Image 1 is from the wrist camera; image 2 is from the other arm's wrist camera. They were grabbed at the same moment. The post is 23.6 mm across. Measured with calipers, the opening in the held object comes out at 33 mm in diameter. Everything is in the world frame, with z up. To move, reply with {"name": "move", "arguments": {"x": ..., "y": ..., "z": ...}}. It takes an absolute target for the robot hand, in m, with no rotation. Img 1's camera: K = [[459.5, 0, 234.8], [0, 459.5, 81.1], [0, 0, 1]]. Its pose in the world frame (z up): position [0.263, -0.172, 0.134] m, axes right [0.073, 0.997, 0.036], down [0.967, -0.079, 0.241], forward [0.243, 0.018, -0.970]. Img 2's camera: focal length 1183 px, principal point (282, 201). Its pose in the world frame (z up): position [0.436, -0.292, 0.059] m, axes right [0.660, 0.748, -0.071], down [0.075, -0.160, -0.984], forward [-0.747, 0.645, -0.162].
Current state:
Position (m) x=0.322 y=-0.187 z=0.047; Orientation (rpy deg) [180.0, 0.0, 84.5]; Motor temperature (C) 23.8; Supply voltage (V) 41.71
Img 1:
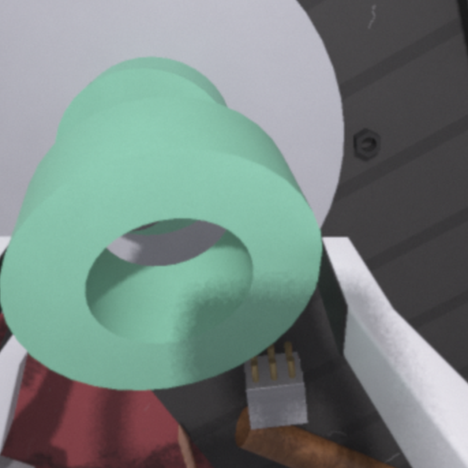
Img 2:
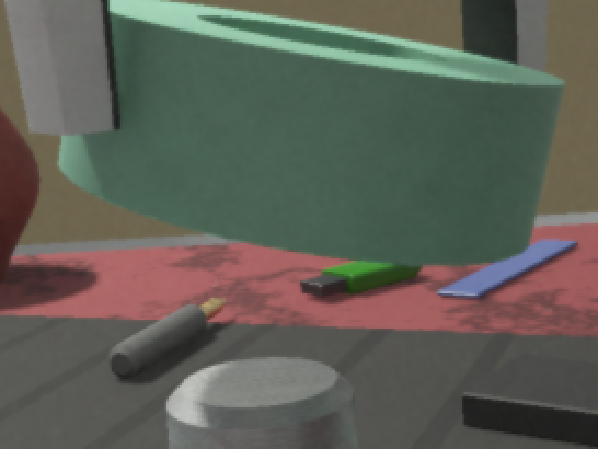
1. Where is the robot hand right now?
x=0.322 y=-0.187 z=0.047
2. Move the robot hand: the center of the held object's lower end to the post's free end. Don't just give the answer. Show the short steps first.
Now at x=0.322 y=-0.187 z=0.047
Move by x=0.006 y=-0.013 z=-0.021
x: 0.322 + 0.006 = 0.328
y: -0.187 - 0.013 = -0.200
z: 0.047 - 0.021 = 0.026
=> {"name": "move", "arguments": {"x": 0.328, "y": -0.200, "z": 0.026}}
